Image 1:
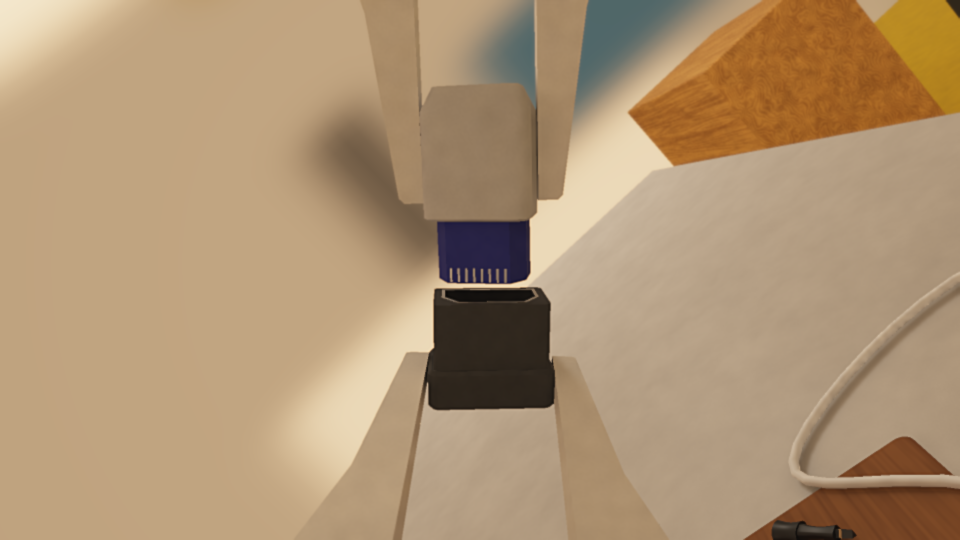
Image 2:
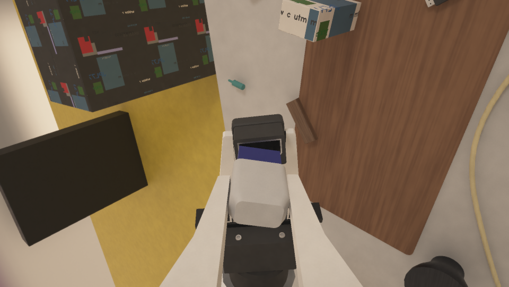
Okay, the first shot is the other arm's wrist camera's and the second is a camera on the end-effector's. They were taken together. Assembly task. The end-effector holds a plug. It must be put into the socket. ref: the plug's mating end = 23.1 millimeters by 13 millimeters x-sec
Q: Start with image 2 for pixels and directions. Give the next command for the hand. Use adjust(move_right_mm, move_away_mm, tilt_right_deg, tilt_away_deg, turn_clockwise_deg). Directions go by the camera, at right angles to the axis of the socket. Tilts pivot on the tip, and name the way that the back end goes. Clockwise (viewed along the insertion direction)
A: adjust(1.8, -0.9, 2, 0, -15)
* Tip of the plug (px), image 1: [483, 278]
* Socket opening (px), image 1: [490, 295]
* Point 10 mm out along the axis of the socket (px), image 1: [490, 258]
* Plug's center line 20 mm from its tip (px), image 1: [481, 201]
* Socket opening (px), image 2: [260, 152]
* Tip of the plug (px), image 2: [257, 157]
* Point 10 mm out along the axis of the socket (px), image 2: [261, 161]
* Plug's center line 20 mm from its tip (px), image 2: [258, 178]
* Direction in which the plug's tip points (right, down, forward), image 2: [-0.01, -0.48, 0.88]
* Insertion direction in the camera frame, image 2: [-0.04, -0.47, 0.88]
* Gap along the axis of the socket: 4.7 mm
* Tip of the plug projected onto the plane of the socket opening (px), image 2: [257, 153]
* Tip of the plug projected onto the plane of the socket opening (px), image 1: [483, 296]
